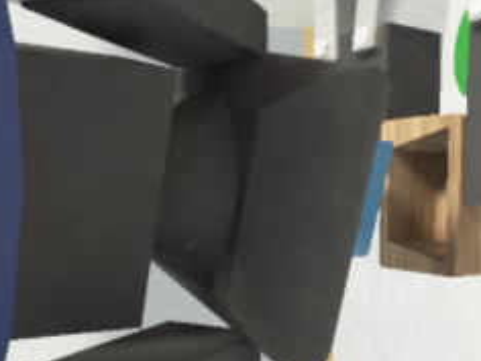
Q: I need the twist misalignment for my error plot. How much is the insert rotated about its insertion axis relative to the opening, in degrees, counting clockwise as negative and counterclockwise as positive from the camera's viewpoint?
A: -14.9°
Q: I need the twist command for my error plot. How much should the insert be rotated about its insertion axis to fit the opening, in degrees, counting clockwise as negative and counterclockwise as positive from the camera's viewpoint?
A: 14.9°
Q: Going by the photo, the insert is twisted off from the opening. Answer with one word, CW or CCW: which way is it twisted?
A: CW
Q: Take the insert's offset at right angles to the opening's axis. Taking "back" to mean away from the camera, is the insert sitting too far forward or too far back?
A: too far back
